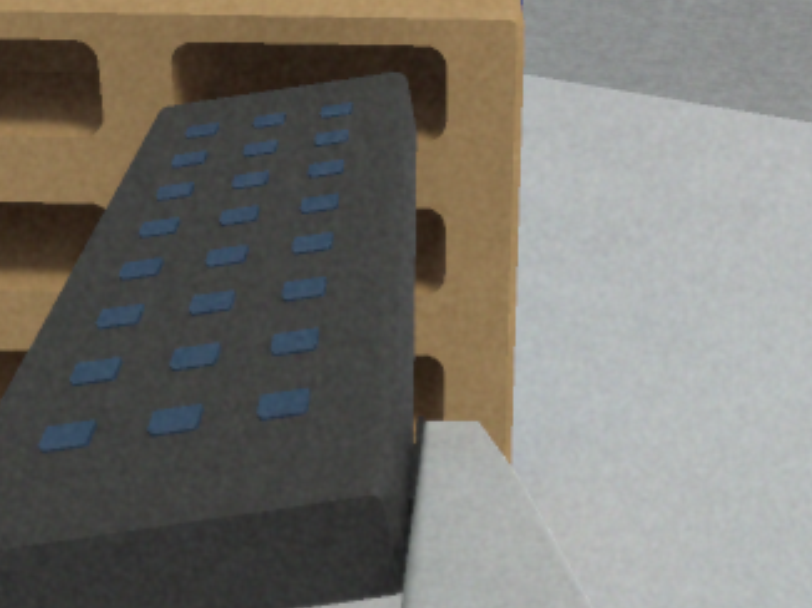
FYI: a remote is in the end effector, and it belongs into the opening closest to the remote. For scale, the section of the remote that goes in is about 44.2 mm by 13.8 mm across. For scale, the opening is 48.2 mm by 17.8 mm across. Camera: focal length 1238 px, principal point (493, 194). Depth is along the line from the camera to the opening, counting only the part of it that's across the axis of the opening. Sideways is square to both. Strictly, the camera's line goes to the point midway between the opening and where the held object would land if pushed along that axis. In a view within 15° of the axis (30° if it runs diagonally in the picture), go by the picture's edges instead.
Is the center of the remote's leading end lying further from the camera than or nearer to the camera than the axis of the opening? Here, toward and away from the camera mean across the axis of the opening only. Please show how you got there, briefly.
Tip at (289, 123), opening at (310, 92)
Gap along the axis ≈ 1.0 mm
Pushed straight in, it lands at (289, 121)
Its miss has a component of 34.8 px further from the camera
Scale that way ≈ 5.34 px/mm
Offset = 34.8 / 5.34 = 6.5 mm
Answer: further

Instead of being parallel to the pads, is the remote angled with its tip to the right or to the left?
left

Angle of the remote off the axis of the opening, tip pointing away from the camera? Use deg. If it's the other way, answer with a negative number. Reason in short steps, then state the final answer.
If it were straight, the remote would be seen about 19° from end-on
It's seen about 22° from end-on
Its rear end leans 22 - 19 = 3° further from the camera, so its tip points nearer to the camera
Answer: -3

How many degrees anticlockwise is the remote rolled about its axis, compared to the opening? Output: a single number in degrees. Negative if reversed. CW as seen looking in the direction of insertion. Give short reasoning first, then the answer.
Across its tip, its midline runs from (171, 141) to (406, 105)
Matched to the opening, that would run from (168, 123) to (408, 124)
So it's rolled about 9° anticlockwise
Answer: 9

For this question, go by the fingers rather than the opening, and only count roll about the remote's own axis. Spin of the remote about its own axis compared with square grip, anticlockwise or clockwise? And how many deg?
8° anticlockwise

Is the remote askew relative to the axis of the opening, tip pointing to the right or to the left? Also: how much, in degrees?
3° left
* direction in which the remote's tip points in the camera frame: [-0.05, -0.41, 0.91]
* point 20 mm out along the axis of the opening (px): (295, 127)
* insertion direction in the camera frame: [-0.02, -0.36, 0.93]
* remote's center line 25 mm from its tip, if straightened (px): (267, 171)
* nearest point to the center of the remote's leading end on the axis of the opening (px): (309, 94)
